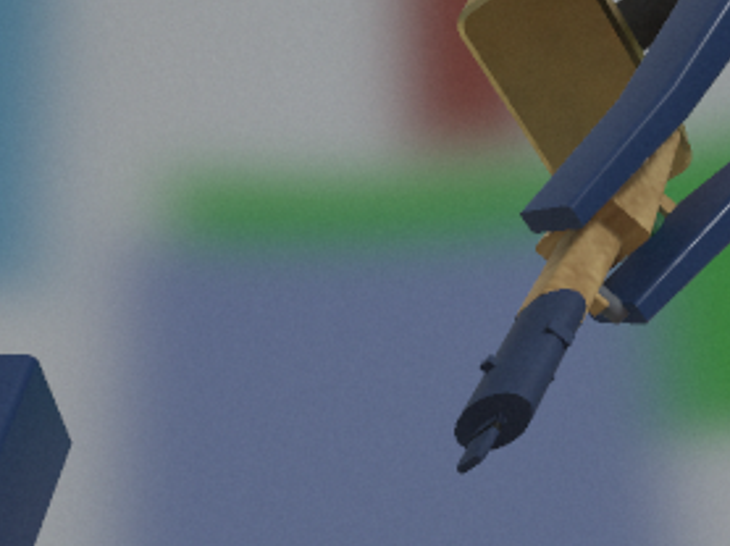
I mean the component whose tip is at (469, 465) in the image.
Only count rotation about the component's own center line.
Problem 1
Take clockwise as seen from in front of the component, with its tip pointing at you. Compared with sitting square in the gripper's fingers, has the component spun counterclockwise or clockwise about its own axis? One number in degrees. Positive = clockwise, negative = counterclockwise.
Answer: -18
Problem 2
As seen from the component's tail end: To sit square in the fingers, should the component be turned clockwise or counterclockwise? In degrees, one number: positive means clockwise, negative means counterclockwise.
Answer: -18
